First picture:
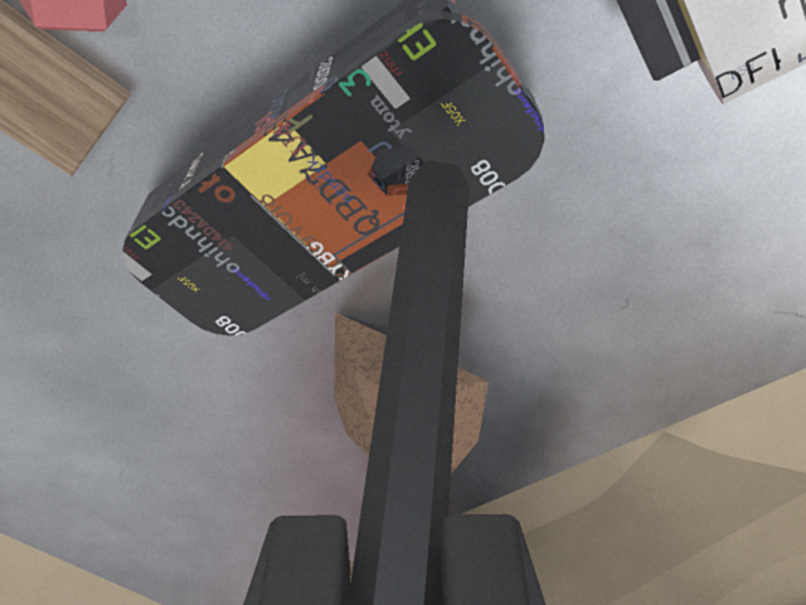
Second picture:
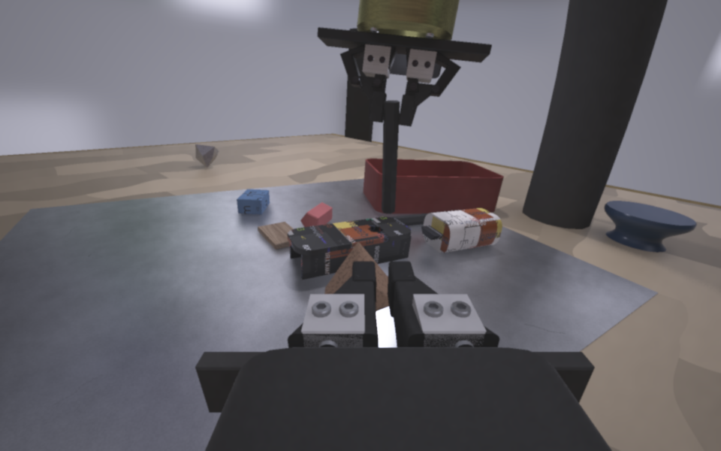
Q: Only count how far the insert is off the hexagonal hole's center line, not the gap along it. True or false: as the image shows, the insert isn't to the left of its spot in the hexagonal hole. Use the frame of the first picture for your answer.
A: True

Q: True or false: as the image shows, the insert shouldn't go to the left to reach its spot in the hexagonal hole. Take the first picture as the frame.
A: False

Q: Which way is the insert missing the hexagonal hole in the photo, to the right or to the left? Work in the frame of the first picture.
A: It's missing it to the right.

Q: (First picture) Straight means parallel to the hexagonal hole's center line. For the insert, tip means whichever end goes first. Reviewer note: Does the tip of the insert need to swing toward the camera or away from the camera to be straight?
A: The tip needs to swing 8° away from the camera.

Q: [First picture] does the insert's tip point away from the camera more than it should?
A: no

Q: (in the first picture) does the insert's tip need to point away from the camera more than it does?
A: yes

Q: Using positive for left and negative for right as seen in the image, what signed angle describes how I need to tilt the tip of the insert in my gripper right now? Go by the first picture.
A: 3°

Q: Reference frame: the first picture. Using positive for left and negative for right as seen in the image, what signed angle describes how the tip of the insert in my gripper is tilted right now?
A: -3°

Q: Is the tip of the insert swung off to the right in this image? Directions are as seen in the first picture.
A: Yes.

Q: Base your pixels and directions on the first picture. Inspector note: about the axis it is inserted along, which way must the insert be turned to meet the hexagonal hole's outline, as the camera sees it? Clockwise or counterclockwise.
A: counterclockwise

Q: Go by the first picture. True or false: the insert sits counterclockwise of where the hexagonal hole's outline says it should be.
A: False.

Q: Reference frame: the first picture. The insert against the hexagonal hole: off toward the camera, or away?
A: toward the camera

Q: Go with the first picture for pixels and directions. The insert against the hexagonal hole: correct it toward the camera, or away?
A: away

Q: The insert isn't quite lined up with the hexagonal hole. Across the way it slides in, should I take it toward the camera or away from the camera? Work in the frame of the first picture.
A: away
